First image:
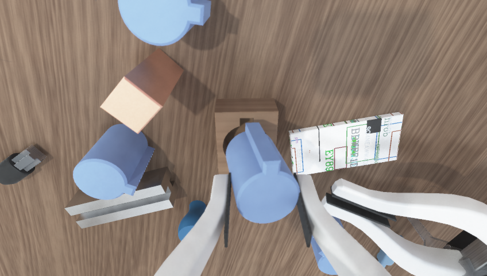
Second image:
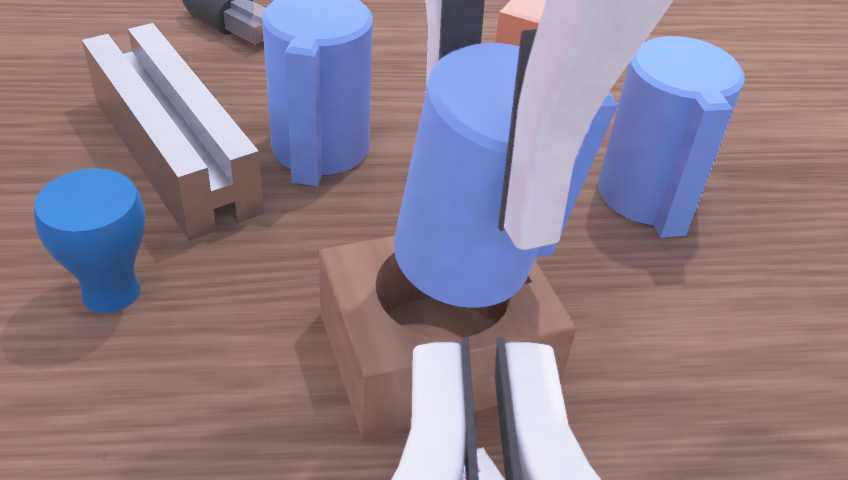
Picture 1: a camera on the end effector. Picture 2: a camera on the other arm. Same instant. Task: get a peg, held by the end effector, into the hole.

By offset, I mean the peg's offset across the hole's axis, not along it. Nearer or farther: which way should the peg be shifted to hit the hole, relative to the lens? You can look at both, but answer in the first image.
Farther
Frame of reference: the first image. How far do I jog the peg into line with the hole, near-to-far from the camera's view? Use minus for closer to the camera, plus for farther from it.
+2.3 mm
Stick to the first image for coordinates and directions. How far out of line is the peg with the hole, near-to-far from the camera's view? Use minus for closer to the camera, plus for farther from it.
-2.3 mm
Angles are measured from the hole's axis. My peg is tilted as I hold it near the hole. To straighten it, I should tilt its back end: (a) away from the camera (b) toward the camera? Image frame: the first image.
a
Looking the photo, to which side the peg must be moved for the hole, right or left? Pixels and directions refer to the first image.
Left
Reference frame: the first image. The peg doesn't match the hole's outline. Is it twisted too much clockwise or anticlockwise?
clockwise
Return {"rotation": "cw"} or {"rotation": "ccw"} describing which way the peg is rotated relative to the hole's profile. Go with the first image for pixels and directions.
{"rotation": "cw"}
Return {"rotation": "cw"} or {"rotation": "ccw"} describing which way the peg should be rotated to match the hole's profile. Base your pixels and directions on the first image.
{"rotation": "ccw"}
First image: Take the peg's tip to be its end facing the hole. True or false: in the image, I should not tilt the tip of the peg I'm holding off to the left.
True
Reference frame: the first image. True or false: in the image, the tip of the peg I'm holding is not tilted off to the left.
False
